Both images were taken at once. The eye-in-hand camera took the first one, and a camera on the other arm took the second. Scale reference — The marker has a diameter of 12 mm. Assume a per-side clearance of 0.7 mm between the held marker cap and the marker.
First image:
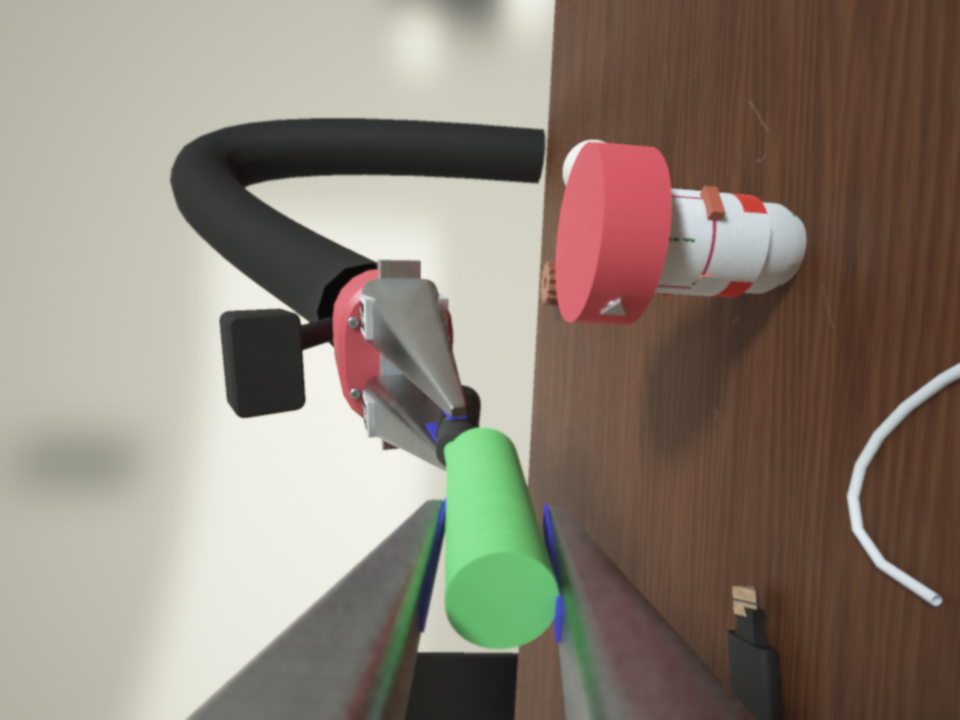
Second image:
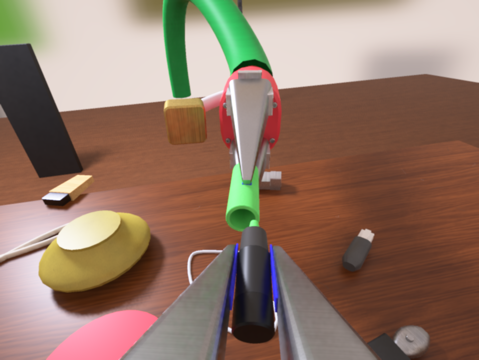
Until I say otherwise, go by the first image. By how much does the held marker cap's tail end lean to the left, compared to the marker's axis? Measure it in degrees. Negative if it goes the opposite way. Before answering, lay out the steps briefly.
Leading end at x=482, y=460
30 mm back along its center line: x=492, y=531
If it were straight, that would be at x=480, y=532
The difference has a component of 11.5 px to the right
At about 5.36 px/mm, that's 11.5 / 5.36 = 2.1 mm
Its tail end leans asin(2.1 / 30) = 4° that way, so its leading end points to the left
Answer: -4

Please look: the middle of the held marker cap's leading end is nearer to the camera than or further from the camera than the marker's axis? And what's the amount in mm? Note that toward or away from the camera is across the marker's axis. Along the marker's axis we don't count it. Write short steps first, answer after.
The first image: leading end at x=482, y=460, marker at x=453, y=463
The second image: leading end at x=242, y=219, marker at x=254, y=222
Let g be the gap along the axis, d the offset away from the first image's camera, and s the offset to the right in the first image
s ≈ 7.3 mm
In the first image it looks -1.6 mm out along the axis: 0.45 g + 0.89 d - 0.05 s = -1.6
In the second image it looks 1.7 mm out along the axis: 0.7 g + 0.04 d - 0.71 s = 1.7
Solving: g = 10.2 mm, d = -6.5 mm
Answer: Nearer, 6.5 mm

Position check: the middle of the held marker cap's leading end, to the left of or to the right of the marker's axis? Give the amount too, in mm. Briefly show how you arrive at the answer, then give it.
Leading end at x=482, y=460, marker at x=453, y=463
Gap along the axis ≈ 10.2 mm
Pushed straight on, it lands at x=482, y=443
Its miss has a component of 27.7 px to the right
Scale that way ≈ 3.78 px/mm
Offset = 27.7 / 3.78 = 7.3 mm
Answer: Right, 7.3 mm

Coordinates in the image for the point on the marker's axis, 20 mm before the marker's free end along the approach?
x=447, y=502

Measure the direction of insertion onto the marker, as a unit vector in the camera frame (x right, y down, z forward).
[0.02, -0.25, 0.97]

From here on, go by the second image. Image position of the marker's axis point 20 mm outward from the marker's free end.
x=254, y=195

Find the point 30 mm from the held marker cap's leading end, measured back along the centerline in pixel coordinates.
x=244, y=187

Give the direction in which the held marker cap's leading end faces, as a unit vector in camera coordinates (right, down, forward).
[-0.06, 0.52, -0.85]

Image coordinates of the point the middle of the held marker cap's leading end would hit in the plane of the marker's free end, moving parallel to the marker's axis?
x=241, y=234

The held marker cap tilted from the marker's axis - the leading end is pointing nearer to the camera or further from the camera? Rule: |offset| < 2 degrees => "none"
Nearer

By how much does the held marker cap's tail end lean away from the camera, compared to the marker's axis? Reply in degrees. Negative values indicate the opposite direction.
+4
